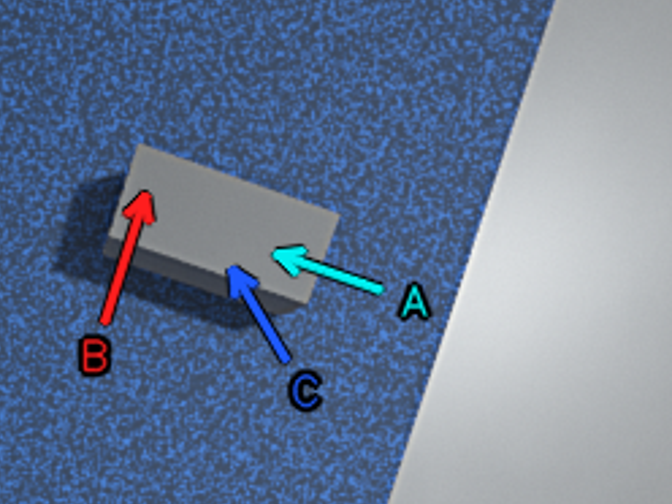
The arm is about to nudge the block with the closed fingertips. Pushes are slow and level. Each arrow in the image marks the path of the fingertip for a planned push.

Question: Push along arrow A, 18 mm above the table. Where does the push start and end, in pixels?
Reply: From [379, 289] to [278, 254]

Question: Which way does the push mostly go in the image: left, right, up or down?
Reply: left

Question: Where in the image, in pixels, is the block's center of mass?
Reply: [214, 235]

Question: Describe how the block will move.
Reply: It slides along with almost no turn.
